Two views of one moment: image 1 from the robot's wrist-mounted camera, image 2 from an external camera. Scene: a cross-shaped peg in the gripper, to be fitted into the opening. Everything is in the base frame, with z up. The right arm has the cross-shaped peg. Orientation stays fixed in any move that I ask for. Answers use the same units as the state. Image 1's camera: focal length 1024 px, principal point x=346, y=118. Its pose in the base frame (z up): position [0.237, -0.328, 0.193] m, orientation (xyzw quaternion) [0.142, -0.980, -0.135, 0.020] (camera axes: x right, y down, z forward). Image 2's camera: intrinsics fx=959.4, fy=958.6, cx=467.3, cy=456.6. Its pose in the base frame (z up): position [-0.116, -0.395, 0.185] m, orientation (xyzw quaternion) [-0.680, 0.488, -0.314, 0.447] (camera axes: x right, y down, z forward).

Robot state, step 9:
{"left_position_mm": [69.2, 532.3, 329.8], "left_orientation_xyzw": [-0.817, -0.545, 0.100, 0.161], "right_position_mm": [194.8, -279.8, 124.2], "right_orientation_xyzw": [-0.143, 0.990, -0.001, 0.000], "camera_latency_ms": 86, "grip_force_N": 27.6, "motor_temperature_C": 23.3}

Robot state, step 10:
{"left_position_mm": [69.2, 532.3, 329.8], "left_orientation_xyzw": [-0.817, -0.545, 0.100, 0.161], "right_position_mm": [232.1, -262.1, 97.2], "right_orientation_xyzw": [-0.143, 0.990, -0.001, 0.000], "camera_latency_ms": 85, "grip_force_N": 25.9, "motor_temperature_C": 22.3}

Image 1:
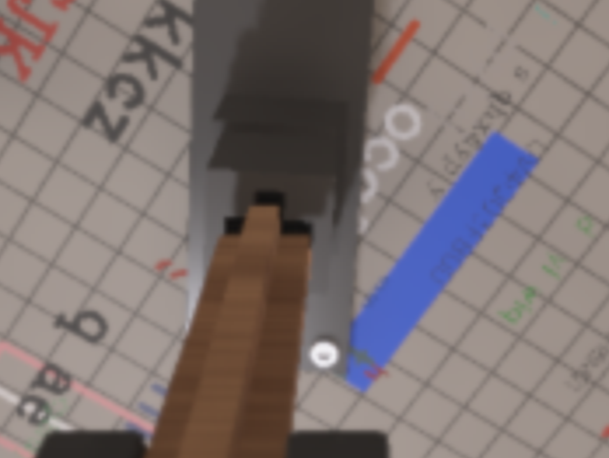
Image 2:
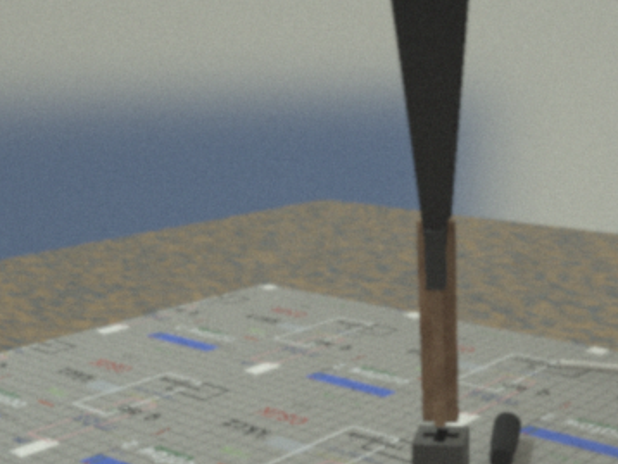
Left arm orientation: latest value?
[-0.817, -0.545, 0.100, 0.161]
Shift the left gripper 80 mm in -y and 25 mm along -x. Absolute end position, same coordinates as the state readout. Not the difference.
[44.2, 452.3, 329.8]
